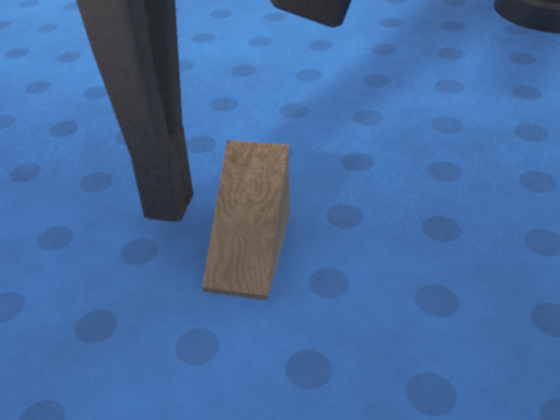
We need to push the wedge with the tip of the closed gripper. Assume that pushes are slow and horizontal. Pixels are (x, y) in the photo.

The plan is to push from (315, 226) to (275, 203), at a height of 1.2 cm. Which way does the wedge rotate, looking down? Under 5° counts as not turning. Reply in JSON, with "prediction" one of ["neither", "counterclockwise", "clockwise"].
{"prediction": "counterclockwise"}

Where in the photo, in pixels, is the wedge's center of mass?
(251, 215)

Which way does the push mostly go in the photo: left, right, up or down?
left
